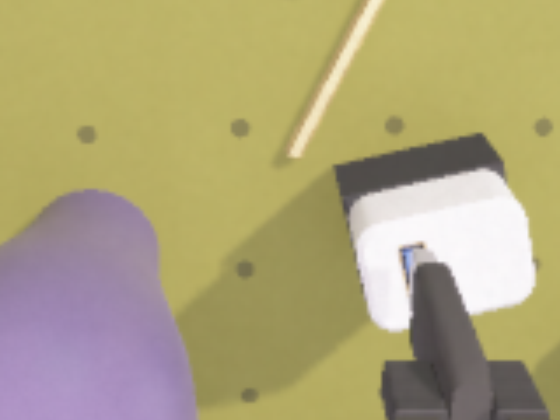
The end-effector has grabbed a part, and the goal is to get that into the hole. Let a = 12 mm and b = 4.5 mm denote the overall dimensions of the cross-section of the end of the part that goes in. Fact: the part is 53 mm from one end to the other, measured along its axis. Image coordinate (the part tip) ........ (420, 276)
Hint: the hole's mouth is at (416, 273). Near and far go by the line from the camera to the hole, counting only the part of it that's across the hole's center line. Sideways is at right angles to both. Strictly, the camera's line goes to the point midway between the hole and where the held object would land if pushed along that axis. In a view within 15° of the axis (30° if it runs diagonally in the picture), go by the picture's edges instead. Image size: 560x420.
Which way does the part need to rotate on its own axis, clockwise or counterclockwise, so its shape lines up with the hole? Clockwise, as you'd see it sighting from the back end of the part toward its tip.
counterclockwise
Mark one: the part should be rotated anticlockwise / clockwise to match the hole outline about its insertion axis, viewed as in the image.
anticlockwise
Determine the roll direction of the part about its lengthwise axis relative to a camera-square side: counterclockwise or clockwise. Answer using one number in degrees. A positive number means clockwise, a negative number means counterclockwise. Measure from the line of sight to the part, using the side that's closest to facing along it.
21
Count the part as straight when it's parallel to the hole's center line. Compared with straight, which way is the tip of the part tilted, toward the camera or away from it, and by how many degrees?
Toward the camera, 2°
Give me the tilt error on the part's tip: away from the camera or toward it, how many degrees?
Toward the camera, 2°
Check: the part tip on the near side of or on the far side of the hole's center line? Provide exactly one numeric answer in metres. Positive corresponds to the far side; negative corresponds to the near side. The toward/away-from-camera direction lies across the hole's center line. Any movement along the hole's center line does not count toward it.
-0.0020
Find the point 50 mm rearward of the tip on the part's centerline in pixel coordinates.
(465, 414)
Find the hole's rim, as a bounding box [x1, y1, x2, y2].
[398, 242, 434, 302]
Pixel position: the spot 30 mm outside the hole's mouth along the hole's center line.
(439, 339)
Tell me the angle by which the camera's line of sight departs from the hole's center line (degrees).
25°
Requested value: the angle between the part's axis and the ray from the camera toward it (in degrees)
27°
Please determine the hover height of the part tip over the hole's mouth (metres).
0.0062 m
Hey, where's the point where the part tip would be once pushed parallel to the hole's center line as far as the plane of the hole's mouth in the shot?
(416, 263)
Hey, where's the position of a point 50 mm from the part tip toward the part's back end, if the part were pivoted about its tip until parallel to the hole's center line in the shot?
(464, 403)
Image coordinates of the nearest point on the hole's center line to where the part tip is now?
(421, 285)
